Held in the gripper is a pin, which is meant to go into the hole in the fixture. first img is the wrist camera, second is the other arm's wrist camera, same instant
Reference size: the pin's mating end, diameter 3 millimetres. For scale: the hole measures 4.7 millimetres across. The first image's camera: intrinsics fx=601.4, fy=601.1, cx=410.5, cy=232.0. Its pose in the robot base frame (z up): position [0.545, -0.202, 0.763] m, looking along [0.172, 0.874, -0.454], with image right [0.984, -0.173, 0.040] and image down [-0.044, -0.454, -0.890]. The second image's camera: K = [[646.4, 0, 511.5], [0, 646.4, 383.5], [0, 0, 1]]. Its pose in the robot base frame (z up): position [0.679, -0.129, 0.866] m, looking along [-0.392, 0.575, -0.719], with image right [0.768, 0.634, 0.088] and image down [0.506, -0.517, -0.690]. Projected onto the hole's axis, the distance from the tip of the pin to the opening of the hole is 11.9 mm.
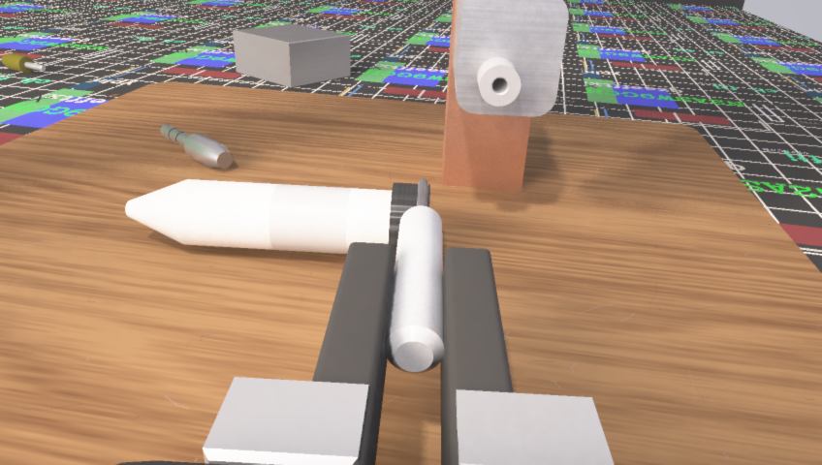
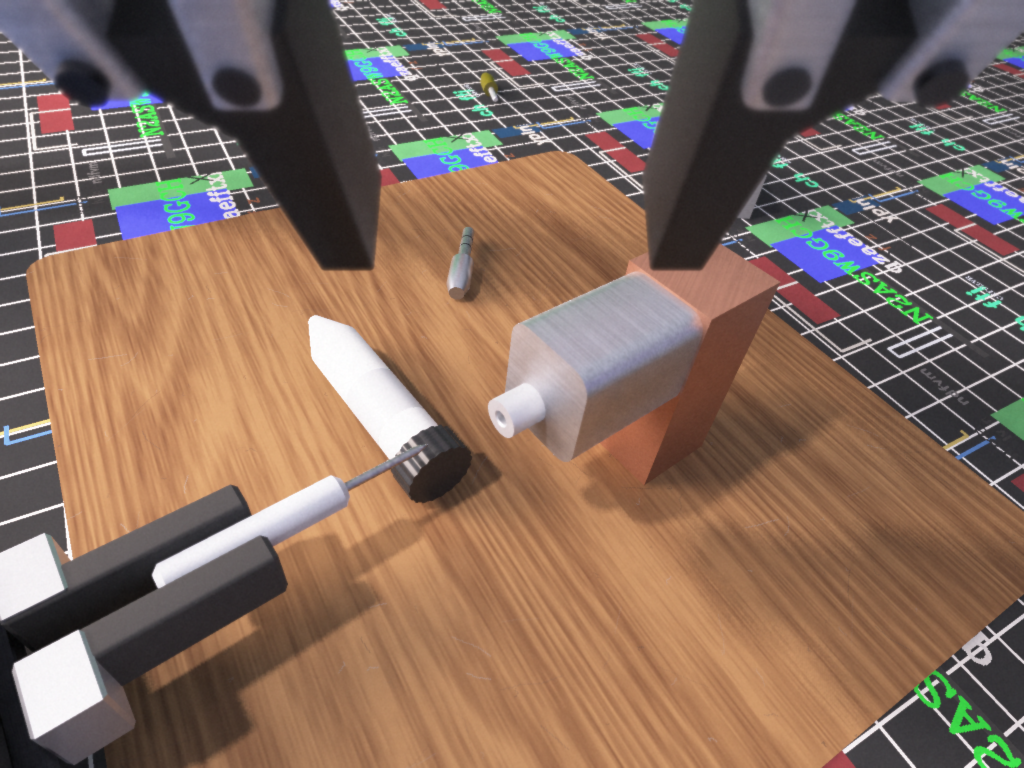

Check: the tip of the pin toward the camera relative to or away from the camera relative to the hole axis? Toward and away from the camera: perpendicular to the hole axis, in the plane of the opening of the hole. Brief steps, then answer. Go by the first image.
The first image: leading end at (423, 177), hole at (500, 86)
The second image: leading end at (427, 444), hole at (500, 418)
Let g be the gap along the axis, d the offset away from the first image's camera, and s the offset to the right in the first image
s ≈ -26.2 mm
In the first image it looks 17.0 mm out along the axis: 0.25 g + 0.93 d + 0.27 s = 17.0
In the second image it looks 25.8 mm out along the axis: 0.9 g + 0.32 d - 0.3 s = 25.8
Solving: g = 11.9 mm, d = 22.7 mm
Final answer: away
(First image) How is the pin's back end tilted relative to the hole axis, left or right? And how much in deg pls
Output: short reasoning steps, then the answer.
Leading end at (423, 177)
50 mm back along its center line: (419, 256)
If it were straight, that would be at (418, 256)
The difference has a component of 1.1 px right
At about 4.22 px/mm, that's 1.1 / 4.22 = 0.3 mm
Its back end leans asin(0.3 / 50) = 0° that way
Final answer: 0°
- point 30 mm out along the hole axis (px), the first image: (510, 112)
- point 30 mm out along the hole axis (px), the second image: (414, 464)
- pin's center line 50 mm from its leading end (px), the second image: (287, 518)
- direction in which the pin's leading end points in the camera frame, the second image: [0.78, -0.40, 0.48]
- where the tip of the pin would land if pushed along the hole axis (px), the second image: (456, 429)
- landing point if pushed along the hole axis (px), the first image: (424, 164)
